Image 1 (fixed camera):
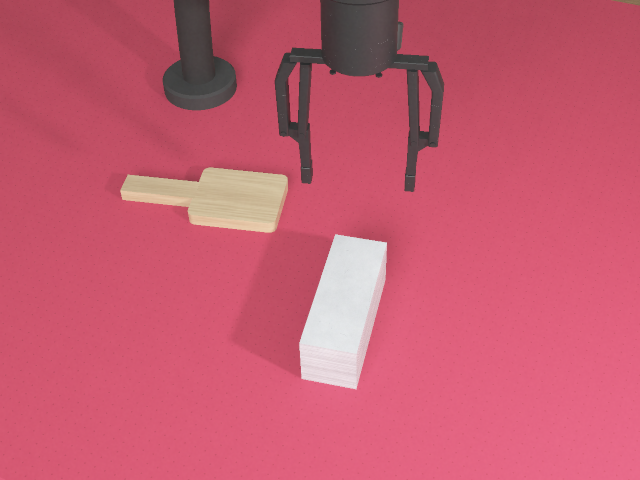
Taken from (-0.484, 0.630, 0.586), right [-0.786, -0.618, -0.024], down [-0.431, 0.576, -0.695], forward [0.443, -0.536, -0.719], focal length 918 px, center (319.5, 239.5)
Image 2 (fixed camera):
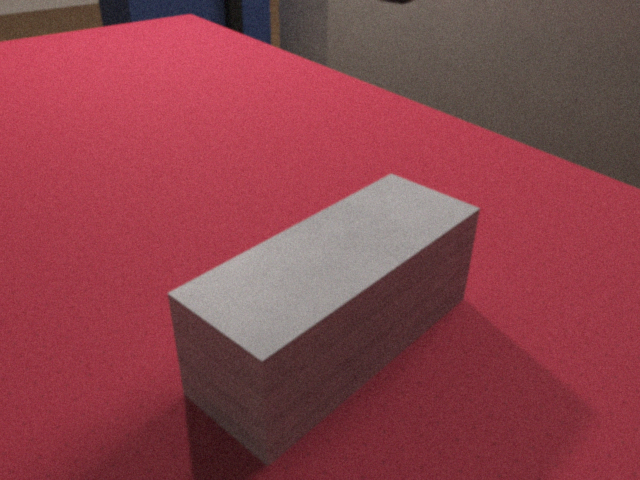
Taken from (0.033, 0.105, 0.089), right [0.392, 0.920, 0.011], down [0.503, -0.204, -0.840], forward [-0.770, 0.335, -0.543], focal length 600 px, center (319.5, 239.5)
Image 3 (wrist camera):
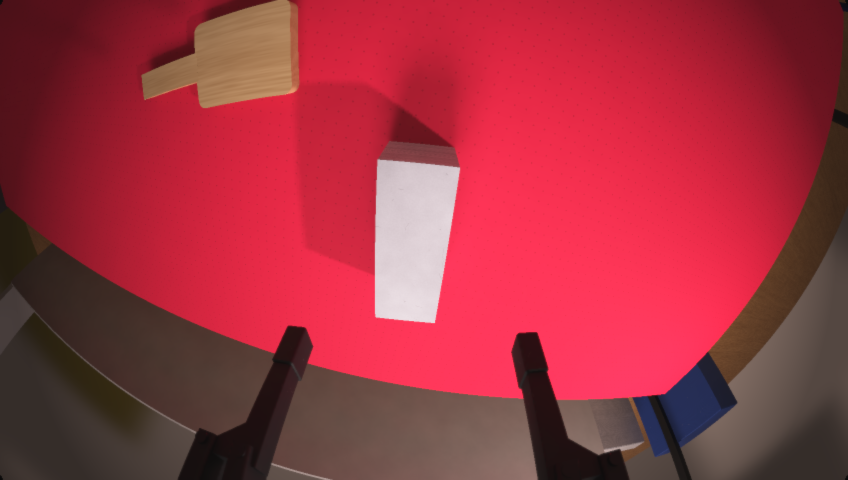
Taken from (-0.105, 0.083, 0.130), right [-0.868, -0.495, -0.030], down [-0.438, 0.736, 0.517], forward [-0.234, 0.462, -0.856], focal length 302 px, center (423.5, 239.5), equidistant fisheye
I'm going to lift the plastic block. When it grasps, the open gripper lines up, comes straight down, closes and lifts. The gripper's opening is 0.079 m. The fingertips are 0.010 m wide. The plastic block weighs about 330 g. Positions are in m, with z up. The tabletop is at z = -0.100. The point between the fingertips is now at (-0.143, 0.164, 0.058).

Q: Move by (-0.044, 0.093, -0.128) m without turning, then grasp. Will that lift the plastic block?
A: No.

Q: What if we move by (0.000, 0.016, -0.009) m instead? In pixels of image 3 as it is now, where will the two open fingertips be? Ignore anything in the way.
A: (307, 340) and (484, 347)

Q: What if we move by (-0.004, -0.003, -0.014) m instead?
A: (330, 311) and (518, 314)
